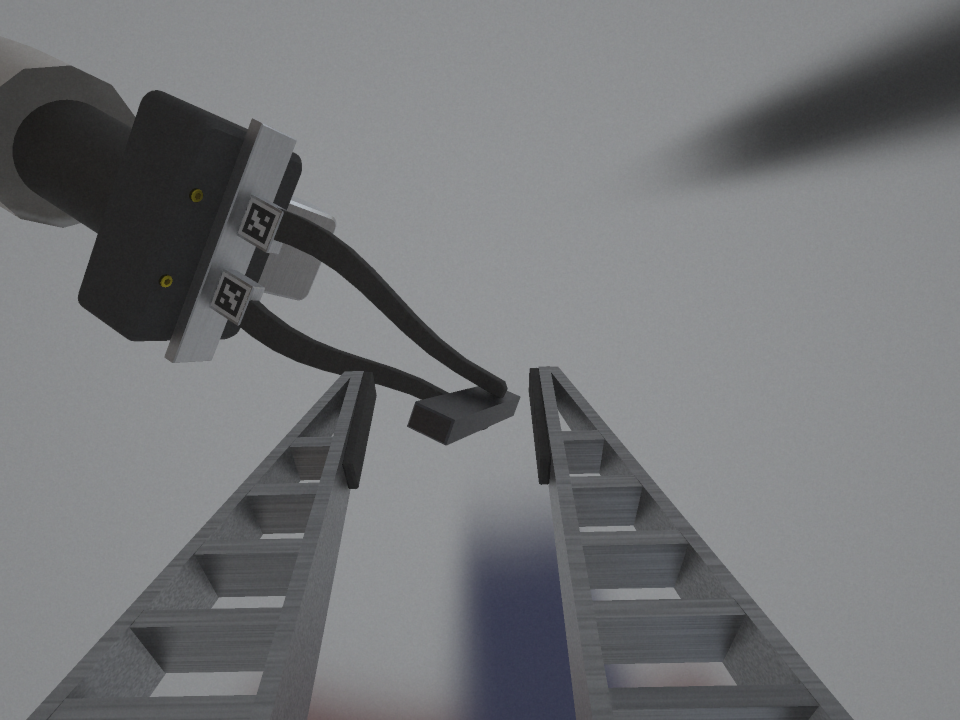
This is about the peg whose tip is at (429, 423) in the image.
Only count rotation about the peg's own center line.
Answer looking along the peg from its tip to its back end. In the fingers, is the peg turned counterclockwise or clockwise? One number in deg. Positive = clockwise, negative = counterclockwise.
-7
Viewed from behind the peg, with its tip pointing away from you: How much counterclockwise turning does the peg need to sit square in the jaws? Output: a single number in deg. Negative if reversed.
+7
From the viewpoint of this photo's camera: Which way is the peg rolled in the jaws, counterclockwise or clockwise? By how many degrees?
counterclockwise, 7°
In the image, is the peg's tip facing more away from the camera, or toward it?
toward
